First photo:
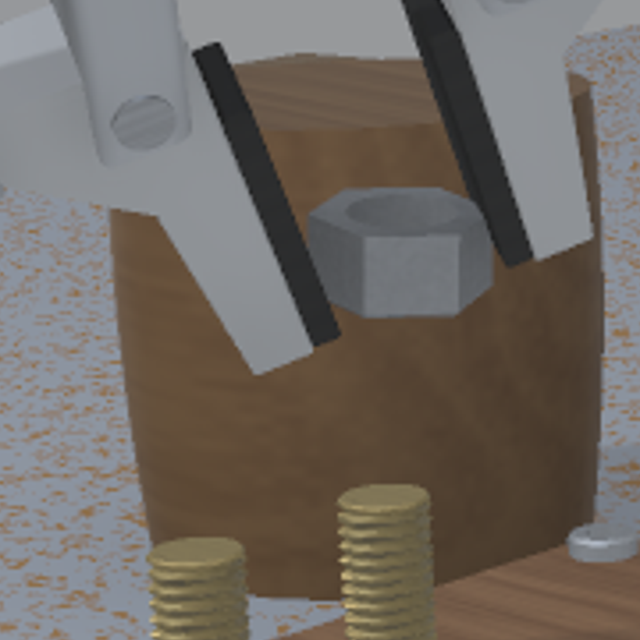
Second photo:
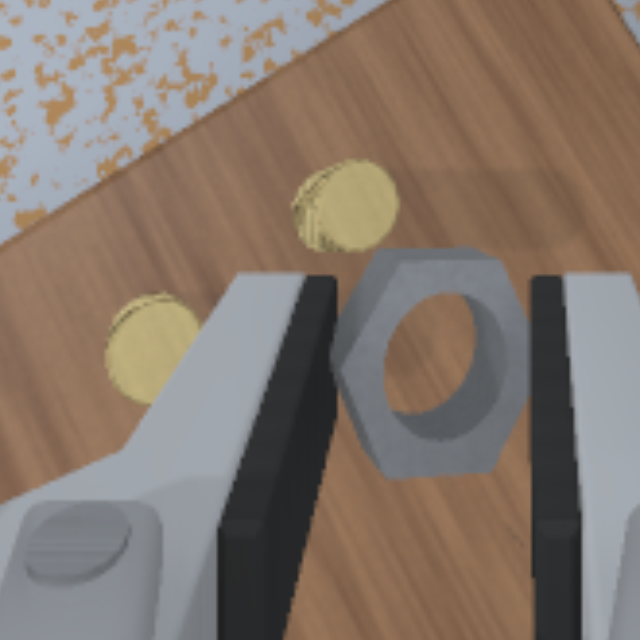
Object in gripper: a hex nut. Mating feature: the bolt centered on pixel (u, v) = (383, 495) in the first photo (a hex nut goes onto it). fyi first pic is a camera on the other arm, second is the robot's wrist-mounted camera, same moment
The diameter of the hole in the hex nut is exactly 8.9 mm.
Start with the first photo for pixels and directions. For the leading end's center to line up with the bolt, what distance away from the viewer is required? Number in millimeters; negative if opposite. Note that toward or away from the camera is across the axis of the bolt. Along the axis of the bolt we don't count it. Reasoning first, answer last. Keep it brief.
Leading end at (400, 291), bolt at (383, 495)
Gap along the axis ≈ 19.6 mm
Pushed straight on, it lands at (412, 525)
Its miss has a component of 31.7 px toward the viewer
Scale that way ≈ 3.25 px/mm
Offset = 31.7 / 3.25 = 9.8 mm
Answer: 9.8
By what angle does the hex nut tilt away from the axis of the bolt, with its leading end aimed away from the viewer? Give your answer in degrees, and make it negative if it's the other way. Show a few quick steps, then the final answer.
If it were straight, the hex nut would be seen about 78° from end-on
It's seen about 71° from end-on
Its rear end leans 78 - 71 = 7° toward the viewer, so its leading end points away from the viewer
Answer: 7
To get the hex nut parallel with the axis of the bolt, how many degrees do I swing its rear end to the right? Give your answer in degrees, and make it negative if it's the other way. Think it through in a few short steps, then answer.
Leading end at (400, 291)
10 mm back along its center line: (401, 173)
If it were straight, that would be at (394, 169)
The difference has a component of 7.4 px to the right
At about 12.71 px/mm, that's 7.4 / 12.71 = 0.6 mm
Its rear end leans asin(0.6 / 10) = 3° that way, so its leading end points to the left
Answer: -3
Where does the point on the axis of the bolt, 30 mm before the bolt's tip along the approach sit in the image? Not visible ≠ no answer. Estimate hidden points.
(364, 146)
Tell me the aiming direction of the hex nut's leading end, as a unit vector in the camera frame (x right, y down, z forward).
[-0.06, 0.94, 0.33]
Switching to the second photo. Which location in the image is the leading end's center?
(418, 343)
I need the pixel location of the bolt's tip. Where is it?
(359, 204)
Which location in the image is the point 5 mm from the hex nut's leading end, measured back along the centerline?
(438, 359)
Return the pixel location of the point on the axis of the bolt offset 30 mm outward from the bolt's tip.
(444, 188)
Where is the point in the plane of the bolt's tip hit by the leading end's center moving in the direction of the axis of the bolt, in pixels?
(364, 328)
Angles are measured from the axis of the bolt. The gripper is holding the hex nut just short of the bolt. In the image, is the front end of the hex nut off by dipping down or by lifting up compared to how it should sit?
up
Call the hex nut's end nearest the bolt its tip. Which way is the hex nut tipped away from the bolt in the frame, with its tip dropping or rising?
rising
